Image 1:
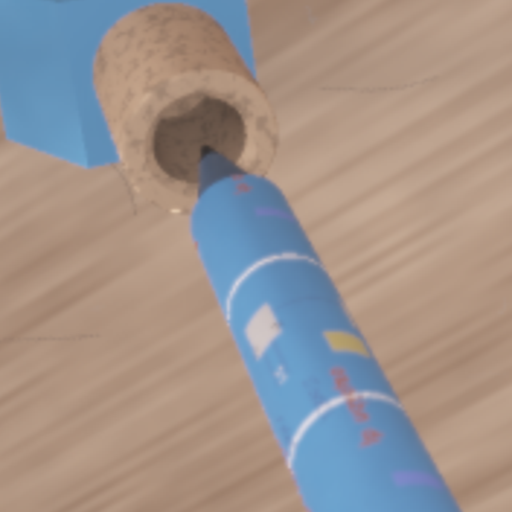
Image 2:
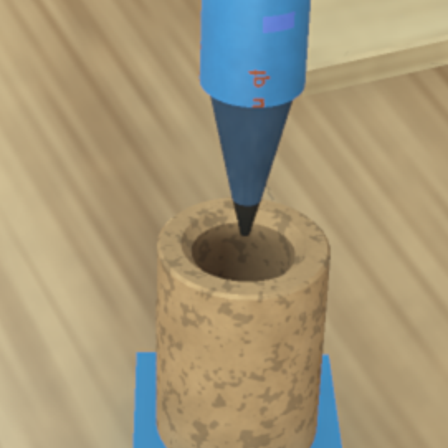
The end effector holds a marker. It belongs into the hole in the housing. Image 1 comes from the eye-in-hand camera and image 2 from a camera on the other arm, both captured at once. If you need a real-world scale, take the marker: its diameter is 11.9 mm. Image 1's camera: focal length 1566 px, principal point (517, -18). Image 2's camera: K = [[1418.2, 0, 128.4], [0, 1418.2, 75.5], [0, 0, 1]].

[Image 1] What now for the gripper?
It's lined up and straight, so slide it straight in.
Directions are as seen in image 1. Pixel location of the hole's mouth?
(201, 144)
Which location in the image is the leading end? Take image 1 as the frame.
(205, 148)
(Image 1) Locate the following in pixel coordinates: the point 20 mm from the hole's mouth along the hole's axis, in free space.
(234, 210)
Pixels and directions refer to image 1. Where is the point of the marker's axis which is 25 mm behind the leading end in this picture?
(247, 235)
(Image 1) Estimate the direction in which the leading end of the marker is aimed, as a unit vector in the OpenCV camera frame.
[-0.37, -0.31, 0.87]
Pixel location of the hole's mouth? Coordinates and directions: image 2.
(243, 243)
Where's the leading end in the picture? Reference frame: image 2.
(245, 233)
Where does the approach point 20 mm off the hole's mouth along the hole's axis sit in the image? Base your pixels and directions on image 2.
(249, 98)
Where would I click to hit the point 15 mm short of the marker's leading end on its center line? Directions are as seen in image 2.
(250, 125)
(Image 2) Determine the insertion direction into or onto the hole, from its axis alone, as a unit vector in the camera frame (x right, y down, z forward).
[0.00, 0.88, 0.48]
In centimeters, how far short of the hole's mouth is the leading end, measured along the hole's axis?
0.14 cm
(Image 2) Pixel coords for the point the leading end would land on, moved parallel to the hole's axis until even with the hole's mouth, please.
(244, 242)
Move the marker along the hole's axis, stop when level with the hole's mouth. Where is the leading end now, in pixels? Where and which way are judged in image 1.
(203, 144)
